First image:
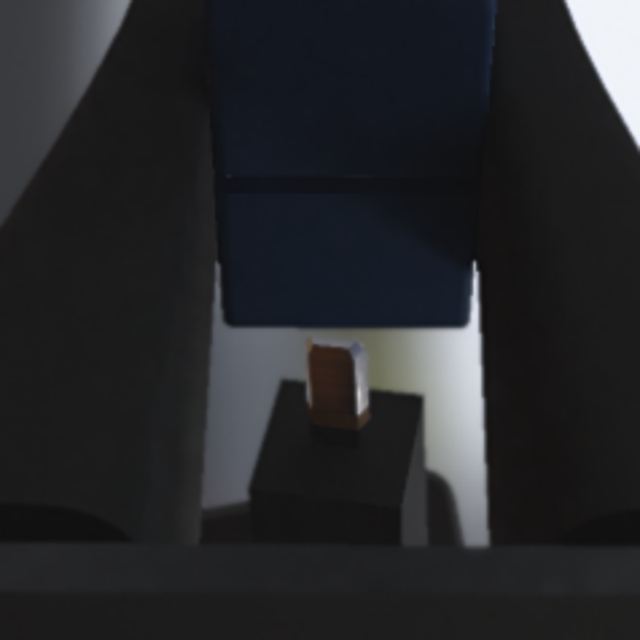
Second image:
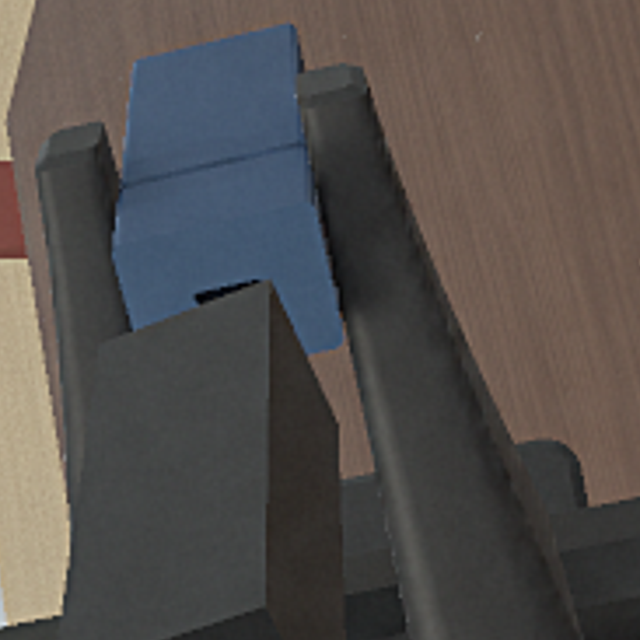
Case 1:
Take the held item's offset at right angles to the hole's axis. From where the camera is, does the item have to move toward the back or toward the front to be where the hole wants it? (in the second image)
back
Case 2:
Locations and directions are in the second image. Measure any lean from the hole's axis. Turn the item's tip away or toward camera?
away
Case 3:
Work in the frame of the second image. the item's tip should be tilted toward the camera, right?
no
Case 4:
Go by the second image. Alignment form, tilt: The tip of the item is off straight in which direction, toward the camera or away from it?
The tip is off straight by 4.9° toward the camera.
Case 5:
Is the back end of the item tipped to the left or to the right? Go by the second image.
left
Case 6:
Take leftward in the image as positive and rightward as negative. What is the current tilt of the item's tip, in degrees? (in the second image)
-1.6°
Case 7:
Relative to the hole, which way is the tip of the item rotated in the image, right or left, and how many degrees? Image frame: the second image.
Right, 1.6 degrees
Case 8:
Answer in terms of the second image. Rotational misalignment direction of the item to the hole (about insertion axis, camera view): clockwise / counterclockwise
counterclockwise
